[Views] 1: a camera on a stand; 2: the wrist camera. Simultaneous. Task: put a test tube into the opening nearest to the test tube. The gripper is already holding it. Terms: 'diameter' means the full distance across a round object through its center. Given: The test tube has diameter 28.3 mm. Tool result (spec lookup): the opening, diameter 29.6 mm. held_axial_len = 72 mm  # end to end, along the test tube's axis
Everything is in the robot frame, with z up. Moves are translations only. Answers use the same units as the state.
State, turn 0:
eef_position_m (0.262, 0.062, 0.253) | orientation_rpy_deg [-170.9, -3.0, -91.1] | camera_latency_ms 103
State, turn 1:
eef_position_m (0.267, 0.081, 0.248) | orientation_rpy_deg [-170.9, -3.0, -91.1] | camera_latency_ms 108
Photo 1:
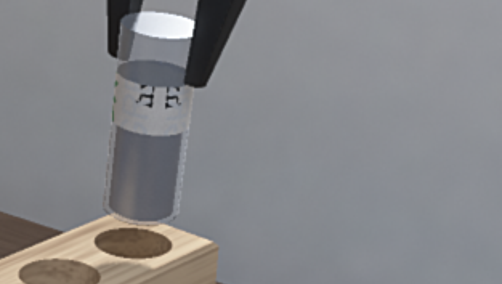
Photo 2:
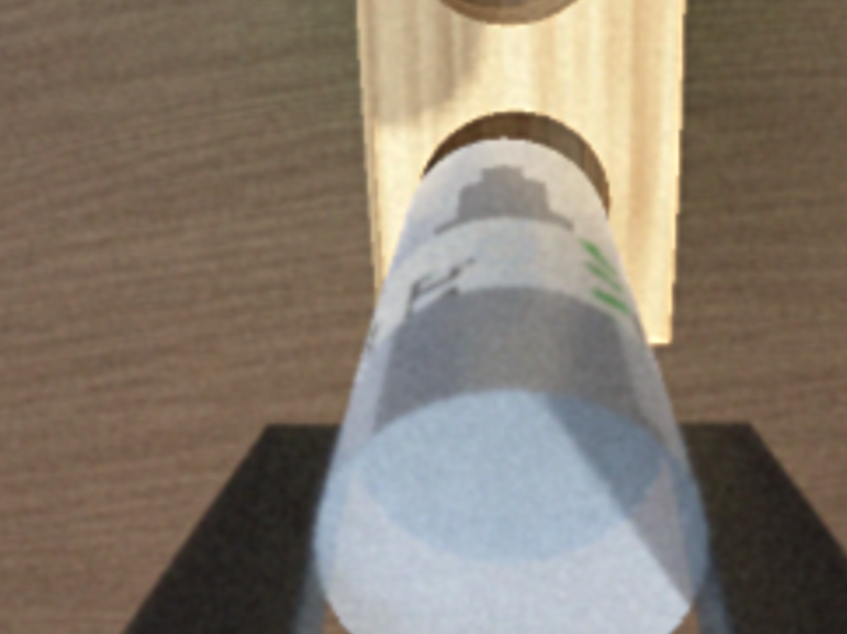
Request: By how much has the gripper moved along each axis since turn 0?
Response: (0.005, 0.019, -0.005)
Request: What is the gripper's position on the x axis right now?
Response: 0.267
